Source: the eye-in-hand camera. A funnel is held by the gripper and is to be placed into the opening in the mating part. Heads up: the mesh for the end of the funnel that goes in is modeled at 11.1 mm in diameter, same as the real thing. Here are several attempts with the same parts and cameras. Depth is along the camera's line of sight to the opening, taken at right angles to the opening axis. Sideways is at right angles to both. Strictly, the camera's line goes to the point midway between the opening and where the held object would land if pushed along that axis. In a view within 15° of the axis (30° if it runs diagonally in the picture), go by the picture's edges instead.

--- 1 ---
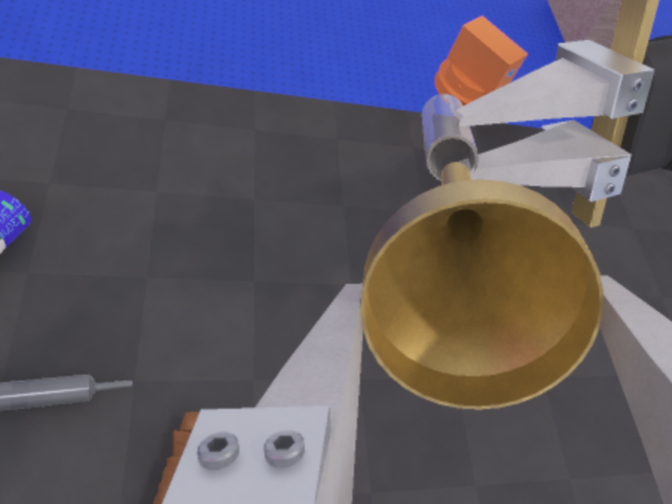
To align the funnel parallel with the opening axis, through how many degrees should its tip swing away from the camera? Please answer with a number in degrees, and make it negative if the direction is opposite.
0
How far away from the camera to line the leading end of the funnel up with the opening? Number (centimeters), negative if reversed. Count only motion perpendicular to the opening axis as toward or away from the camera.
0.00
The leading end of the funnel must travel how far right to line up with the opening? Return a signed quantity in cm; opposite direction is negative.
0.00
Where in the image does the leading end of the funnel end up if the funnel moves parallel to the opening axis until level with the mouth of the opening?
(452, 160)

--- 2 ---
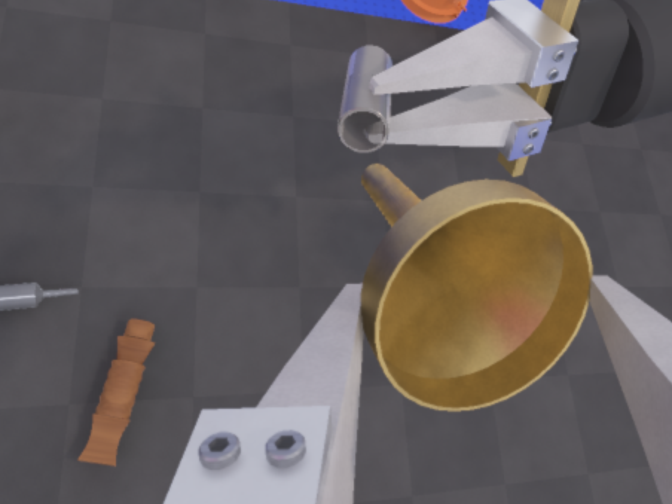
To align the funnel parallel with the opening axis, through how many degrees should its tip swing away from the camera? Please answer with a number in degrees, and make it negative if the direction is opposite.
-13
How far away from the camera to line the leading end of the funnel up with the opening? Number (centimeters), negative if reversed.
-0.12
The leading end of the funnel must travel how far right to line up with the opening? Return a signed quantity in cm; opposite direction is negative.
-0.51
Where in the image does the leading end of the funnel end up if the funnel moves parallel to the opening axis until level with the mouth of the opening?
(378, 135)

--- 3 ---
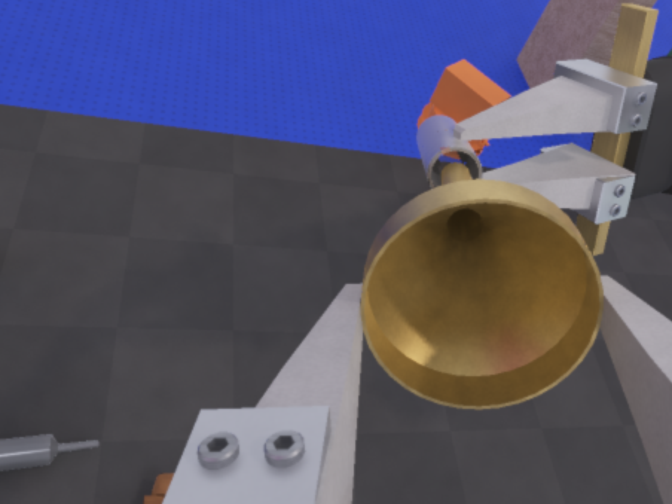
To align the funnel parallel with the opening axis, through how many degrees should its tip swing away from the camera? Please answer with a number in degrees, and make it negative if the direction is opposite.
4
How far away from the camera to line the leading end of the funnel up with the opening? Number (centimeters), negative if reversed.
-0.03
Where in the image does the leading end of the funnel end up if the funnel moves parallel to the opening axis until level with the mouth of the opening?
(455, 175)
